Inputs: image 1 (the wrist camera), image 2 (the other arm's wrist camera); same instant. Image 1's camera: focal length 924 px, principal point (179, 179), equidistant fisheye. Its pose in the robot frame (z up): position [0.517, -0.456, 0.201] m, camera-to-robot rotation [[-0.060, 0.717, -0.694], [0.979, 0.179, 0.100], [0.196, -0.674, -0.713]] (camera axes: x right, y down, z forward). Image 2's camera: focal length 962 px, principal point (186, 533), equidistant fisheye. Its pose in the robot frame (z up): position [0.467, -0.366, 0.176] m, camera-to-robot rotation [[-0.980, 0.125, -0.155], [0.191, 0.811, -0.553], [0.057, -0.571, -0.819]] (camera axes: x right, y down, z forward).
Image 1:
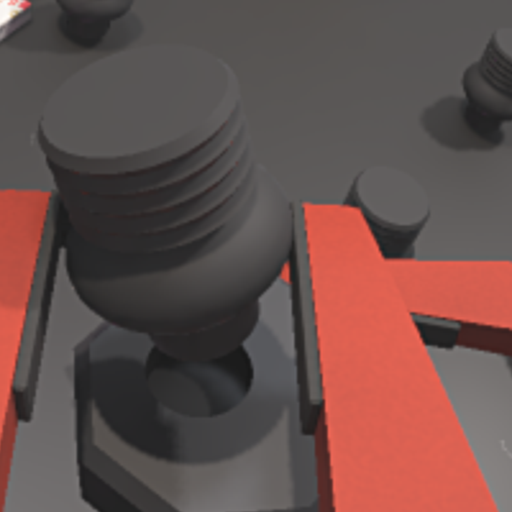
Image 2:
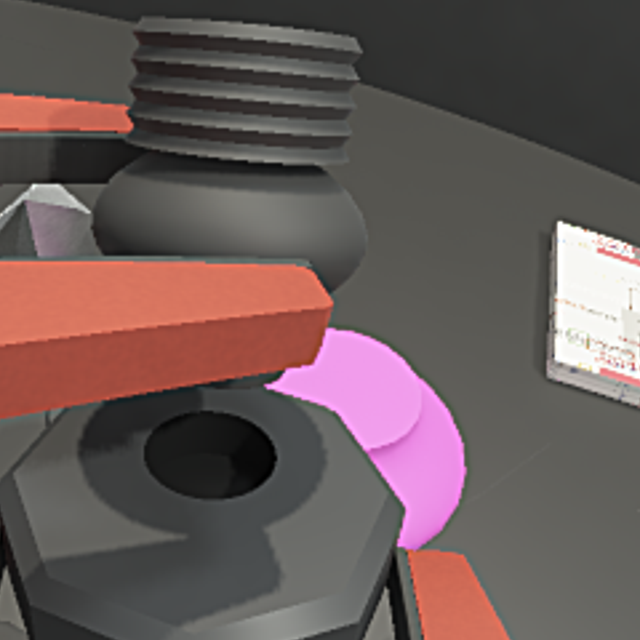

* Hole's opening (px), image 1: (199, 370)
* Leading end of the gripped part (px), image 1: (204, 319)
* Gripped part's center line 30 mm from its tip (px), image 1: (147, 141)
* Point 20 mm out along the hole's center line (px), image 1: (208, 286)
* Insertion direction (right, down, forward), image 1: [-0.04, 0.69, 0.72]
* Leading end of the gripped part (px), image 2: (216, 365)
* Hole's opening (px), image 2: (210, 453)
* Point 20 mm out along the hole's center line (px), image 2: (218, 309)
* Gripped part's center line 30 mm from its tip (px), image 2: (242, 86)
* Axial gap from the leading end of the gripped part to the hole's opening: 13 mm
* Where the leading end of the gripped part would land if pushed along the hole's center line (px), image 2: (211, 452)
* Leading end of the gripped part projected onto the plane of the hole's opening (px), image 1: (198, 369)
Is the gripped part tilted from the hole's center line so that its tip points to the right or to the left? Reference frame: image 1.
Right
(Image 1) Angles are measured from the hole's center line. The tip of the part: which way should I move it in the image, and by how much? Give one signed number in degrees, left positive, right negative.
16°
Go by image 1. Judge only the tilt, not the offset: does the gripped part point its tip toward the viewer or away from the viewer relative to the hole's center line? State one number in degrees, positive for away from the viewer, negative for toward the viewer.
-6
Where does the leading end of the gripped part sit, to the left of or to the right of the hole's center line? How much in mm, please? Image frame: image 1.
0 mm
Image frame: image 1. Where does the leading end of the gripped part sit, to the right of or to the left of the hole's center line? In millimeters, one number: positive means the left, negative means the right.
0
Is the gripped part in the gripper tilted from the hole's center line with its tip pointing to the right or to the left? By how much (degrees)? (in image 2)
Left, 2 degrees
